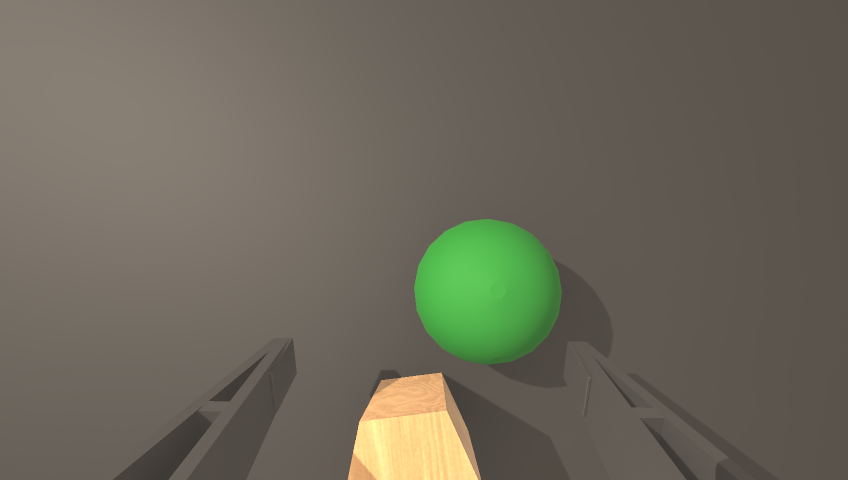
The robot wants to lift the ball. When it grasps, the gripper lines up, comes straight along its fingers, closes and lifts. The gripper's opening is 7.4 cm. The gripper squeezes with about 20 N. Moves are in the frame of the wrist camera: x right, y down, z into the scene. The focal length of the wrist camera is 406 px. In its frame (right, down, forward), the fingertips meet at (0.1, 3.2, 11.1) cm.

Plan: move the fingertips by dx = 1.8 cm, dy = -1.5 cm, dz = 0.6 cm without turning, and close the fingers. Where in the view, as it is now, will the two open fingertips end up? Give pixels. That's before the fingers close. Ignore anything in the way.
(362, 299) and (619, 301)

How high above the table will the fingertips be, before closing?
2.6 cm

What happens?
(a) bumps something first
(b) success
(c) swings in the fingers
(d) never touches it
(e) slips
b

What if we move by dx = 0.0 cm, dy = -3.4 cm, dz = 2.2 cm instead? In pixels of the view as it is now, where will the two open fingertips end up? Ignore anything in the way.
(316, 234) and (541, 235)

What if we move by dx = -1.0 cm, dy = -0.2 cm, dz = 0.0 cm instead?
(257, 348) and (527, 352)
